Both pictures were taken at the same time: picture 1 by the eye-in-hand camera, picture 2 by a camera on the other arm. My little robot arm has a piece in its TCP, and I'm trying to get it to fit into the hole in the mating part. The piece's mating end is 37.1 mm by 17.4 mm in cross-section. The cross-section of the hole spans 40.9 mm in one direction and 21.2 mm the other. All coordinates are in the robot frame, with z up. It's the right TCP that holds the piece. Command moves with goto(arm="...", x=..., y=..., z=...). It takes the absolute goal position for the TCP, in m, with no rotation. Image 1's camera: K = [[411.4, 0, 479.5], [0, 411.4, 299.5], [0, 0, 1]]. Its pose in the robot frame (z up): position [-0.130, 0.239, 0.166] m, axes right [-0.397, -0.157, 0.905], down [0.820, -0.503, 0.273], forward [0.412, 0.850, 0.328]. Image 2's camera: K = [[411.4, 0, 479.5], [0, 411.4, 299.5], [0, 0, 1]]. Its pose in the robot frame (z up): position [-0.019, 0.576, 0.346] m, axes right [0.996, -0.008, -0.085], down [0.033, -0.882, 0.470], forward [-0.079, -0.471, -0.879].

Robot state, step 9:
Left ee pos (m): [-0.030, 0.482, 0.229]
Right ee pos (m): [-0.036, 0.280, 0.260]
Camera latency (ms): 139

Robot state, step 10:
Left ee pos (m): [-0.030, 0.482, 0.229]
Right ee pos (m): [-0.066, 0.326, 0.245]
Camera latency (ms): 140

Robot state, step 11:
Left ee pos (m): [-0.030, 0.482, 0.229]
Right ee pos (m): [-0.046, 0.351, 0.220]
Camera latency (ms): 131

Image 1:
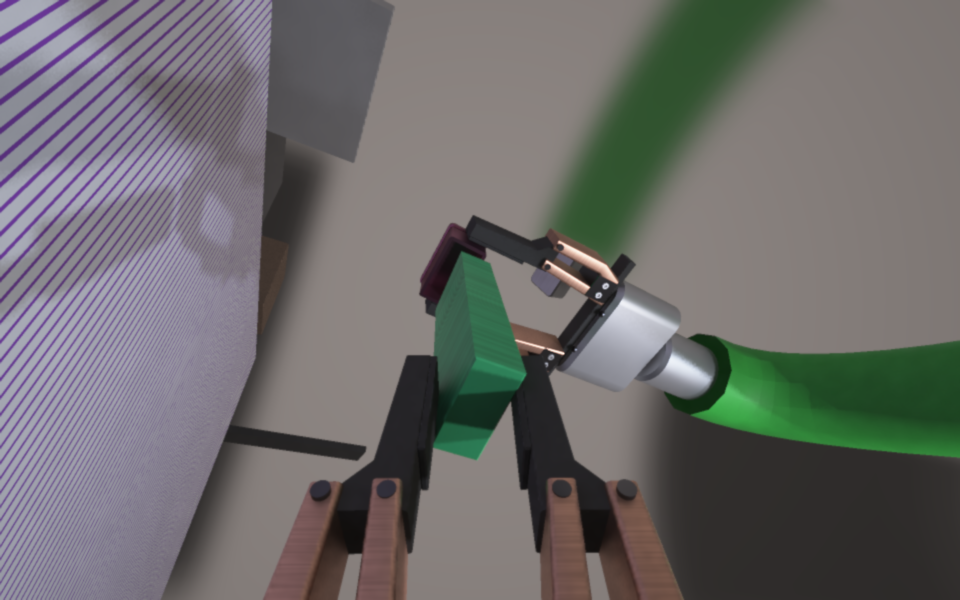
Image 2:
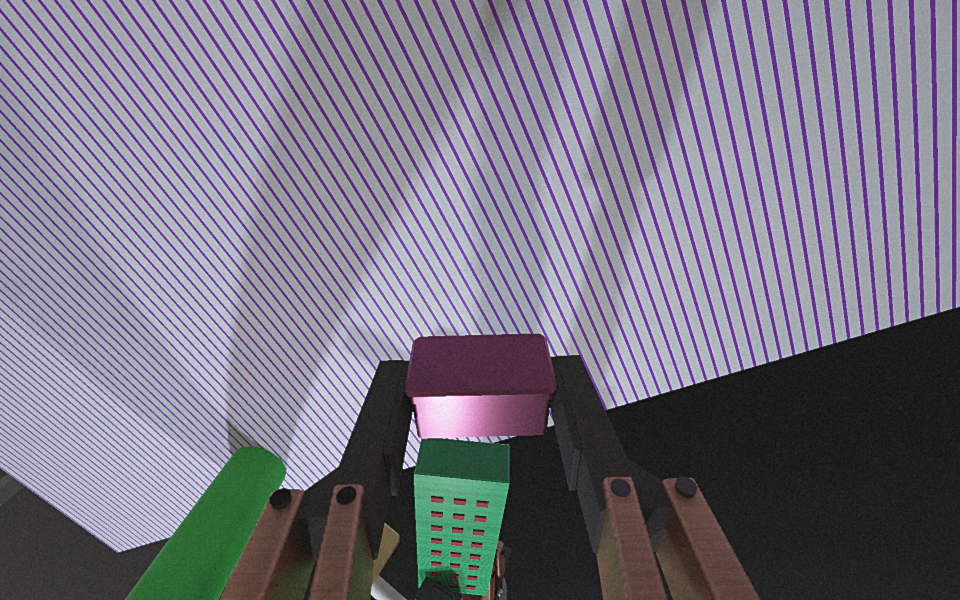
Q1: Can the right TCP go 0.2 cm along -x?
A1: goto(arm="right", x=-0.048, y=0.351, z=0.220)
